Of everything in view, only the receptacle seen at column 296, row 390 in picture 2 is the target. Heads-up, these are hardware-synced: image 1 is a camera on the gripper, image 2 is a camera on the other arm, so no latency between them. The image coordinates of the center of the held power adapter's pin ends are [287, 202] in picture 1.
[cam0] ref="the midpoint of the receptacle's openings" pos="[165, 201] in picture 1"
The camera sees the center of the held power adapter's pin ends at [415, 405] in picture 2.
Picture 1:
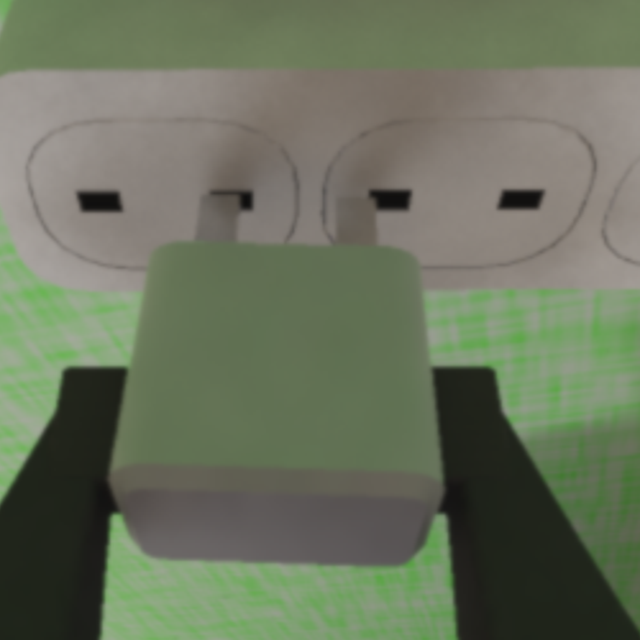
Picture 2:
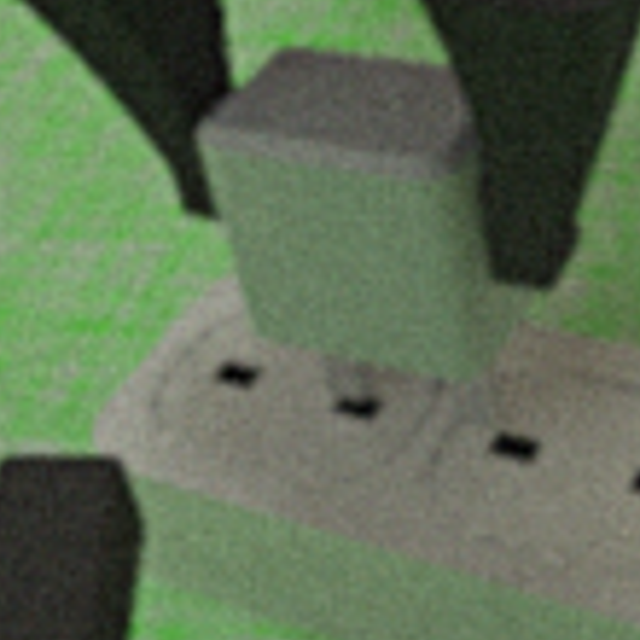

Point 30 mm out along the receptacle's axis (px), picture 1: [147, 351]
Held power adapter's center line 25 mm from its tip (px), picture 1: [283, 326]
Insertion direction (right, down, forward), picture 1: [-0.01, -0.75, 0.66]
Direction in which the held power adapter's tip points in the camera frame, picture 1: [0.03, -0.75, 0.66]
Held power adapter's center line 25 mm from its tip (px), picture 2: [389, 278]
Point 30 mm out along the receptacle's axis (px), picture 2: [264, 239]
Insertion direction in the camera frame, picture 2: [0.09, 0.79, 0.61]
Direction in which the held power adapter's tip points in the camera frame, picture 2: [0.13, 0.80, 0.59]
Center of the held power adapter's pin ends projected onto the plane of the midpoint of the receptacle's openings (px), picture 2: [416, 414]
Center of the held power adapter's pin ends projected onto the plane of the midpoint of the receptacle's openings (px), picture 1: [287, 194]

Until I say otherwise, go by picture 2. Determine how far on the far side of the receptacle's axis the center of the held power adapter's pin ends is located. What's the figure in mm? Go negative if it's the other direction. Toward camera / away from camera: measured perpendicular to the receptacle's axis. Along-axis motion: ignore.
-10.5

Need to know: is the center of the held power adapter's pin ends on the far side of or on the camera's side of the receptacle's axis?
Camera's side

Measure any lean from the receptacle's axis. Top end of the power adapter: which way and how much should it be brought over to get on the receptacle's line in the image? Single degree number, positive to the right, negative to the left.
2°

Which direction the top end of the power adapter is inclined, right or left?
It is inclined to the left.

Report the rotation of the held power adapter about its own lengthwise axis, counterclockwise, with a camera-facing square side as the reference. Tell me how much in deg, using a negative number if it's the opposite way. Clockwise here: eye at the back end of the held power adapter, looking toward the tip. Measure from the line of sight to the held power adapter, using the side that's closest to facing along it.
-34

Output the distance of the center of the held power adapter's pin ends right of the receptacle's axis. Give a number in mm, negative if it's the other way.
+17.5

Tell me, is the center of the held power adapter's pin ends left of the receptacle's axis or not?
No
